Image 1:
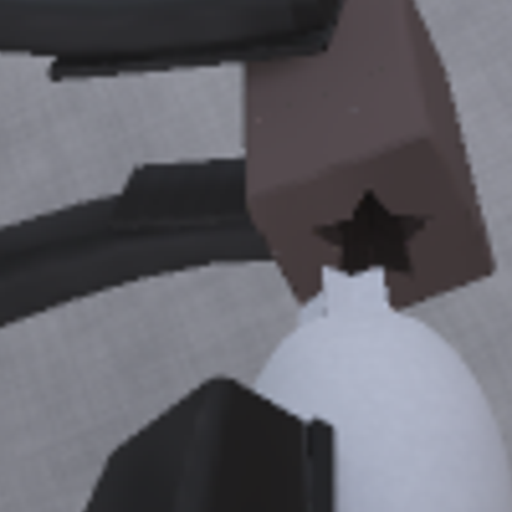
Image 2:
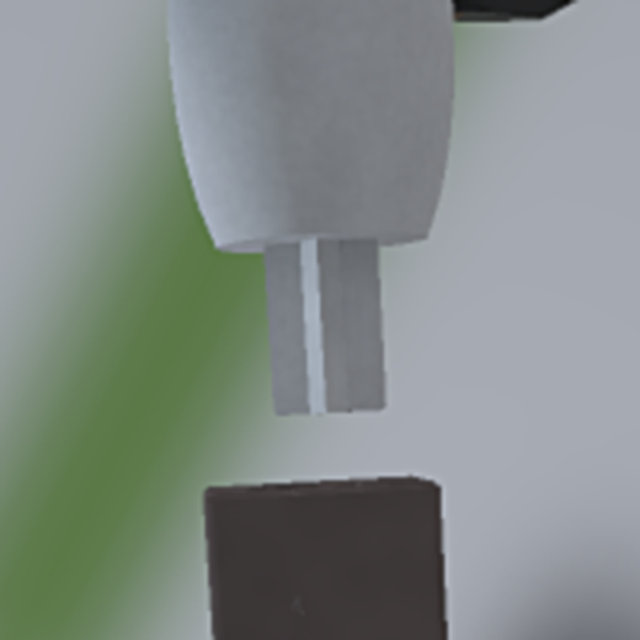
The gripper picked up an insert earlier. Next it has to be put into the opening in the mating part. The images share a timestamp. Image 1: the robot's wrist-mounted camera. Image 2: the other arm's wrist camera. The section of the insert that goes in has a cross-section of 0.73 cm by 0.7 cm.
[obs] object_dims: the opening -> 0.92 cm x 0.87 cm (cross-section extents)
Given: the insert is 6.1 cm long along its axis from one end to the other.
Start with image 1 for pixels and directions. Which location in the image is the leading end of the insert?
(348, 297)
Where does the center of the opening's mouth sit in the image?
(373, 240)
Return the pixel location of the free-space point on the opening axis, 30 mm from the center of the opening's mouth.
(411, 497)
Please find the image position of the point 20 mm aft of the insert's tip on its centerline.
(369, 469)
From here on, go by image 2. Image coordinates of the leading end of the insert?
(332, 412)
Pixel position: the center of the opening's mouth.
(316, 484)
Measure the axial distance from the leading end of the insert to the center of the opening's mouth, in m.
0.0046 m
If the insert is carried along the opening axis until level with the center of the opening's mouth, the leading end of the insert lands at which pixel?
(336, 484)
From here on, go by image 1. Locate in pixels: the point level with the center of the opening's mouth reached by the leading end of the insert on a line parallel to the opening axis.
(344, 263)
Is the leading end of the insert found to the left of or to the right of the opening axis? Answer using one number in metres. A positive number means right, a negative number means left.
-0.0024
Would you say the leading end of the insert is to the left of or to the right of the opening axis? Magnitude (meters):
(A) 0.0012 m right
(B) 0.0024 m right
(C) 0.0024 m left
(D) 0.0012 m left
C
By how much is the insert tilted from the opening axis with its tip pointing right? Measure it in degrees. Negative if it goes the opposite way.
0
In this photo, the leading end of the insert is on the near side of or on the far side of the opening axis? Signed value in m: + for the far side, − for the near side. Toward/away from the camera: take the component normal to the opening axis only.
0.0019
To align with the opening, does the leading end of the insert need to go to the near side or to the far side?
Near side
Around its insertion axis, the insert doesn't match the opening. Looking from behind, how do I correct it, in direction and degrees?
Clockwise by 26°
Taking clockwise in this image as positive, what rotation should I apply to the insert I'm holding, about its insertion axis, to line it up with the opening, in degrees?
+26°
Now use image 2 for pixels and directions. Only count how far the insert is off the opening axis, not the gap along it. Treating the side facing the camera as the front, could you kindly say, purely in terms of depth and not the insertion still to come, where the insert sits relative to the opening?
In front of it
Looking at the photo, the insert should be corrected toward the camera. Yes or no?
No
